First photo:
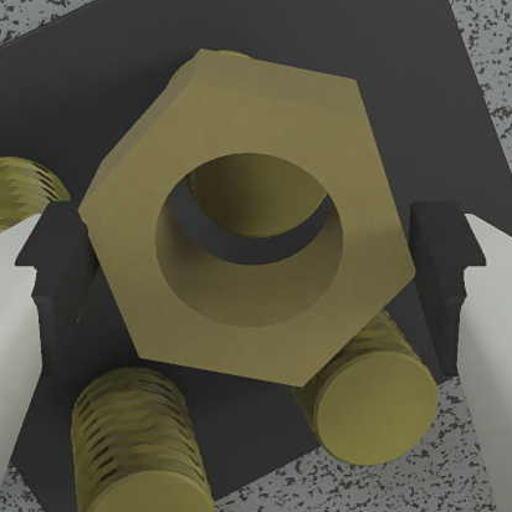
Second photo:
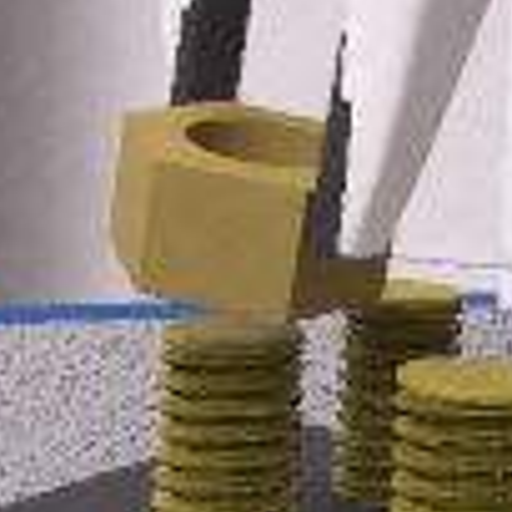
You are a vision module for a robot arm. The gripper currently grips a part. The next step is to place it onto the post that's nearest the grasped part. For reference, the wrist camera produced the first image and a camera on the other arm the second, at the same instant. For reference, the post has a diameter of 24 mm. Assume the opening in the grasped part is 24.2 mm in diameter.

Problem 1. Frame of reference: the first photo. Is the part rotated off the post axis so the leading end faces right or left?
right
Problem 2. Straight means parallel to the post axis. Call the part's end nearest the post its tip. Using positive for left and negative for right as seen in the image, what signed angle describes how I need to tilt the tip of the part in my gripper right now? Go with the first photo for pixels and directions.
13.0°
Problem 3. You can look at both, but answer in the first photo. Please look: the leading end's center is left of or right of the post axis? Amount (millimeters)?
4.0 mm left
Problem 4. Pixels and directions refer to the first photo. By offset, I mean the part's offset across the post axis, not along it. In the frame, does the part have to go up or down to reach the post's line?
It has to go down in the frame.
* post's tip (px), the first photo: (263, 171)
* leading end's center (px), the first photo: (252, 189)
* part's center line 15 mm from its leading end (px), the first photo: (249, 227)
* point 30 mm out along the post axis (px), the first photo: (313, 242)
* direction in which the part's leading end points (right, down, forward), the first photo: [0.00, -0.33, 0.94]
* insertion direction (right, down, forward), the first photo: [-0.22, -0.32, 0.92]
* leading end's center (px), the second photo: (244, 268)
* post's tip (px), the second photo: (233, 328)
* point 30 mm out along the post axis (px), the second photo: (241, 137)
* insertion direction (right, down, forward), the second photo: [-0.05, 1.00, 0.05]
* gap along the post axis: 10.1 mm
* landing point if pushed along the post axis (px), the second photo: (241, 333)
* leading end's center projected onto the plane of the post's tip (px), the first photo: (238, 168)
